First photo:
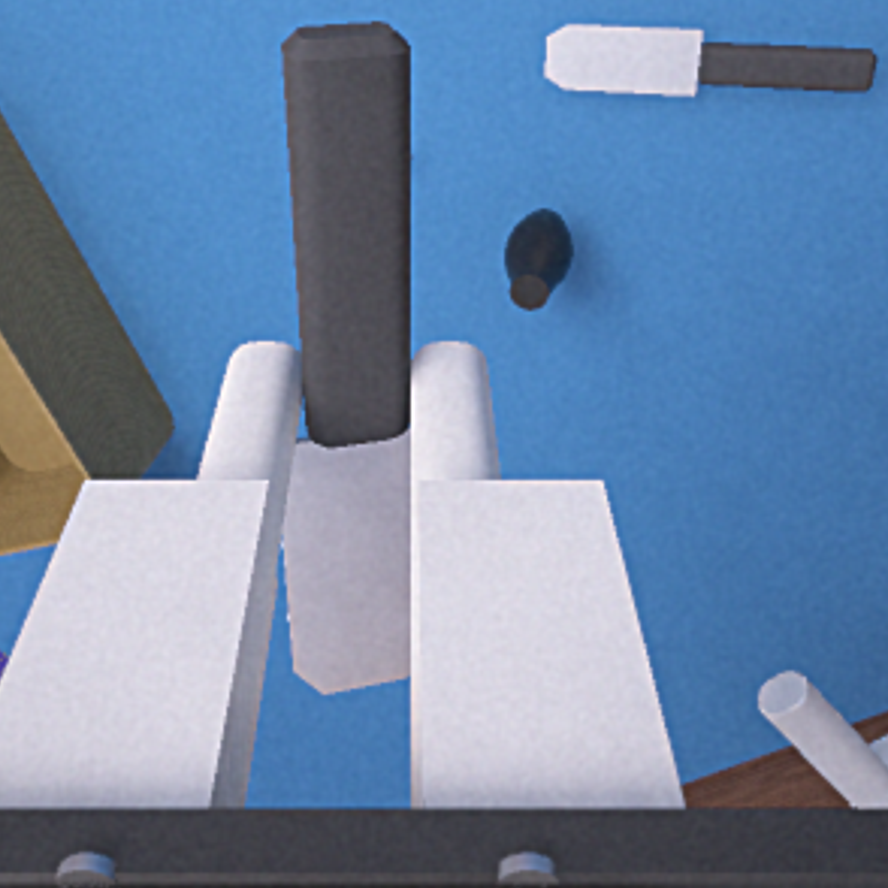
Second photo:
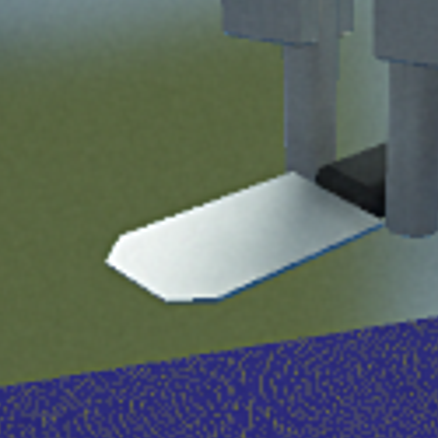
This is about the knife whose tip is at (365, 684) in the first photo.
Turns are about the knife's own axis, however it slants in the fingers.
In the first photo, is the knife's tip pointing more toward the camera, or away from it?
Away

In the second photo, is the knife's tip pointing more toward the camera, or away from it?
Toward

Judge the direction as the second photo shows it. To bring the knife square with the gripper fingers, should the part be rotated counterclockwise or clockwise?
Counterclockwise
